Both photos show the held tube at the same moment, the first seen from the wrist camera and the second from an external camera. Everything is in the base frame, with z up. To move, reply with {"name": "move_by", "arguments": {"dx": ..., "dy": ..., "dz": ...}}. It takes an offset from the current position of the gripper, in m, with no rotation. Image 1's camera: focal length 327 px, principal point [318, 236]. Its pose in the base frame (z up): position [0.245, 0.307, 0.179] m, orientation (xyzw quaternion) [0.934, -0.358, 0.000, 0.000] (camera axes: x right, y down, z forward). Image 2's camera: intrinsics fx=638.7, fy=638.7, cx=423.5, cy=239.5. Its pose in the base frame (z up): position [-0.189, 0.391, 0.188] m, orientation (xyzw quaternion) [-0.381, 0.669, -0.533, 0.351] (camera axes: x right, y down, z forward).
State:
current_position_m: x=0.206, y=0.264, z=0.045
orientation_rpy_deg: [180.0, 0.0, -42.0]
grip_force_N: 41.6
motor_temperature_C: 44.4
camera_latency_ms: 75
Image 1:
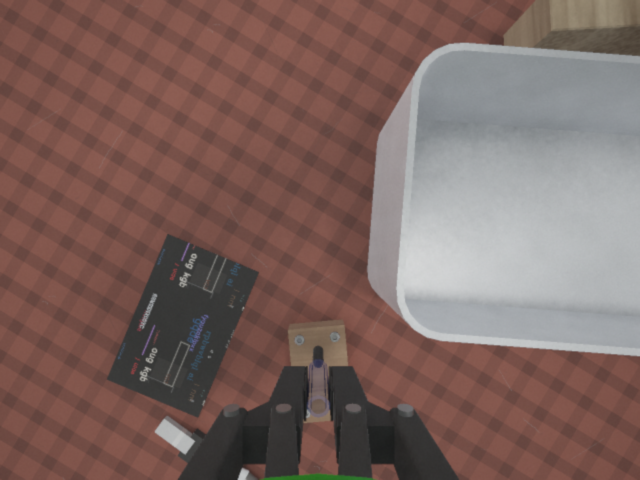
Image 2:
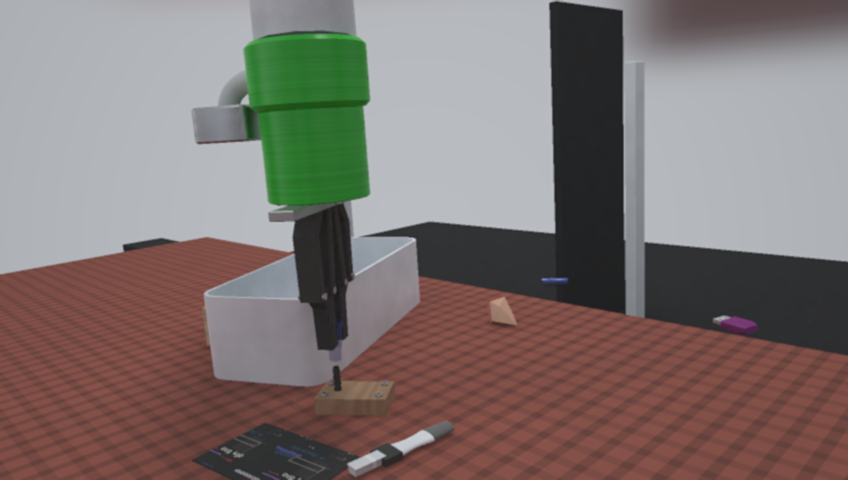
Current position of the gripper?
x=0.206, y=0.264, z=0.045

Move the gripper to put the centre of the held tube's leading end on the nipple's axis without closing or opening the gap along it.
{"name": "move_by", "arguments": {"dx": 0.000, "dy": 0.000, "dz": 0.000}}
